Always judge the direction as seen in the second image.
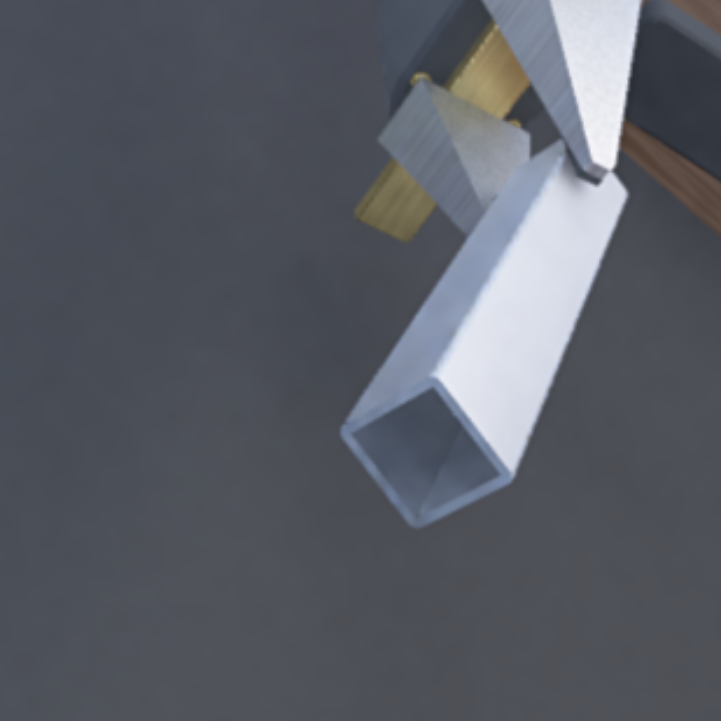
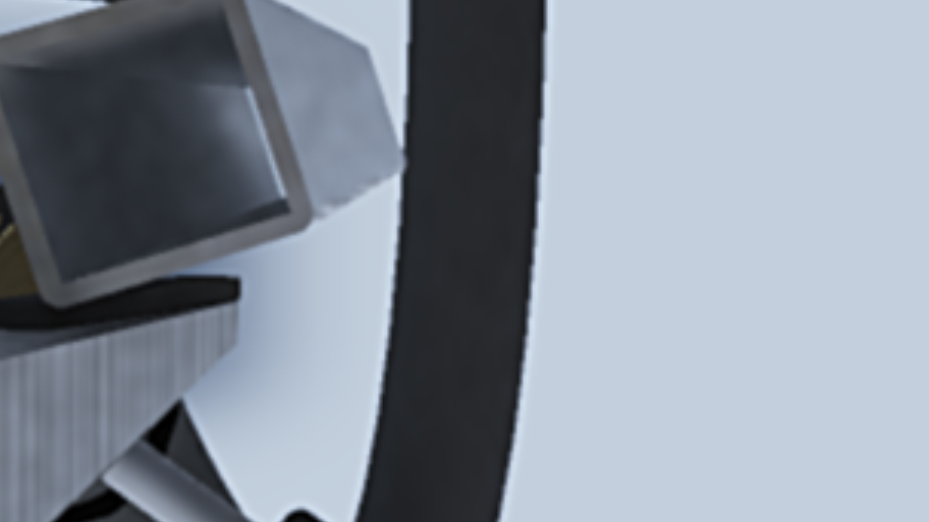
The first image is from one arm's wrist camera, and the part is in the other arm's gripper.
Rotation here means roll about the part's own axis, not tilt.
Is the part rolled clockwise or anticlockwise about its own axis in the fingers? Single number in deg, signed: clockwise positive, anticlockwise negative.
-18
